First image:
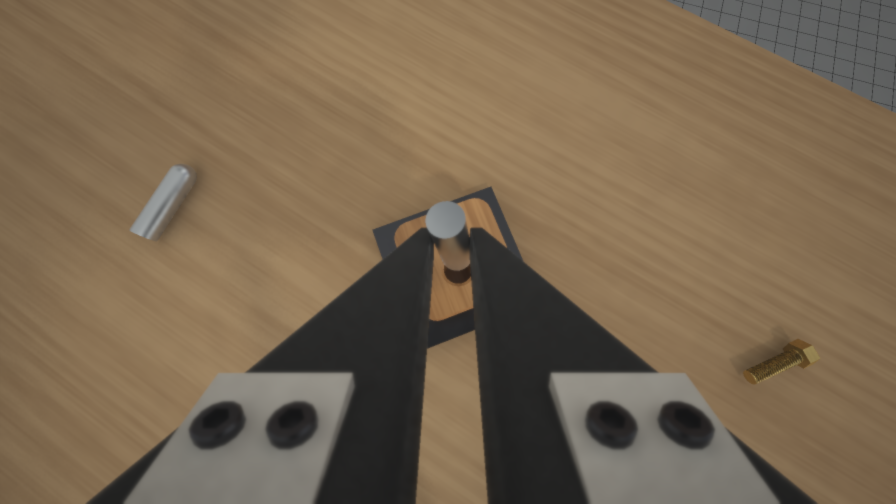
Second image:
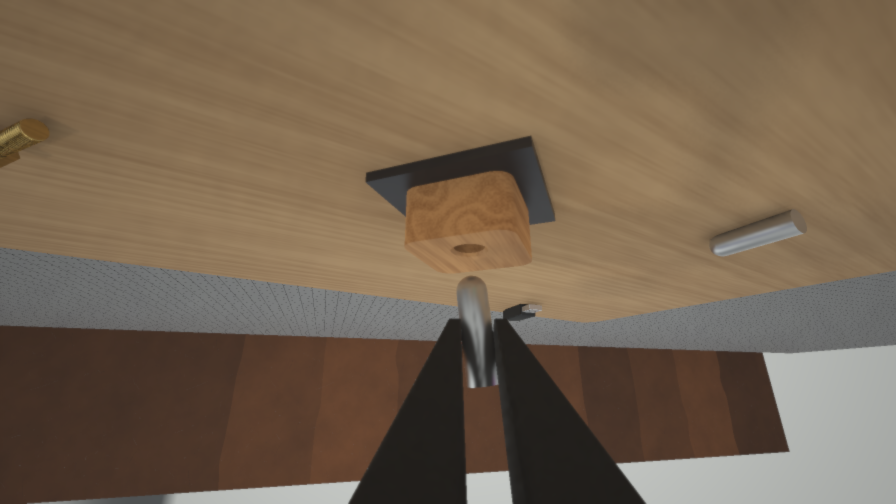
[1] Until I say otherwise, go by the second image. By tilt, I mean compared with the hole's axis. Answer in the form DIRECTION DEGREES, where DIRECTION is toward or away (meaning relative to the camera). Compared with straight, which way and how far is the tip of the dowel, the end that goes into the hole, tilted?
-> toward 7
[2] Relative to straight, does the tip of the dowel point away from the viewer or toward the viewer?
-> toward
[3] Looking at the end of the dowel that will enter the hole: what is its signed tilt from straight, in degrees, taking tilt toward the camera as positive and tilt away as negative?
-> 7°
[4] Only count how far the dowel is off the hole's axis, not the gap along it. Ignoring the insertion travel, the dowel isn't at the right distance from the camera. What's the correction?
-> Bring it closer to the camera.
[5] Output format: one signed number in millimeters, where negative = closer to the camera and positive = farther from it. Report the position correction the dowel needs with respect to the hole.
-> -1.9
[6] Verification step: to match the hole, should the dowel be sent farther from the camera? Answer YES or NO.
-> NO
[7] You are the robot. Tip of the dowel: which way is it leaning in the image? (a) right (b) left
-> b
